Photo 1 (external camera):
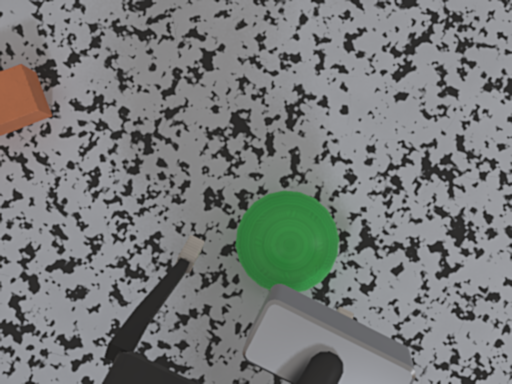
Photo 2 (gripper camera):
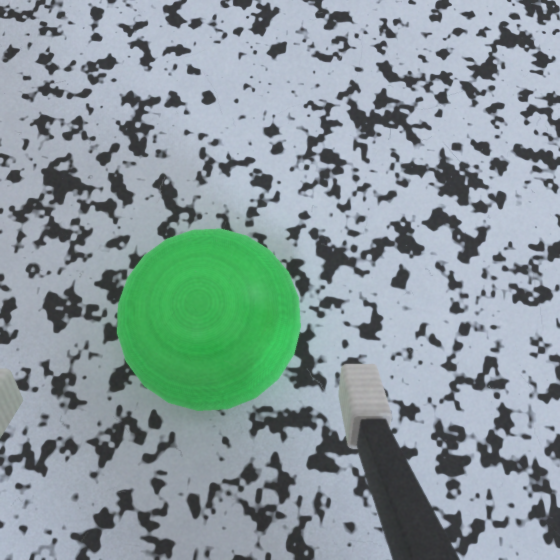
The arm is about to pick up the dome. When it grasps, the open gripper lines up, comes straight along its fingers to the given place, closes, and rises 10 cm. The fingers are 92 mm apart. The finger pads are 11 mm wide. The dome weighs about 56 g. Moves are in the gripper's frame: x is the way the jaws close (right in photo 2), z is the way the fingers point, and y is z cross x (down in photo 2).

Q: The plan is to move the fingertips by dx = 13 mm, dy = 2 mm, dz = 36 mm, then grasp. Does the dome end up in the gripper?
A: Yes.

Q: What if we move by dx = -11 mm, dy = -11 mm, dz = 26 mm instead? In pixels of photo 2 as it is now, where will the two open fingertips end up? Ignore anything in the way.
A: (9, 300) and (296, 298)
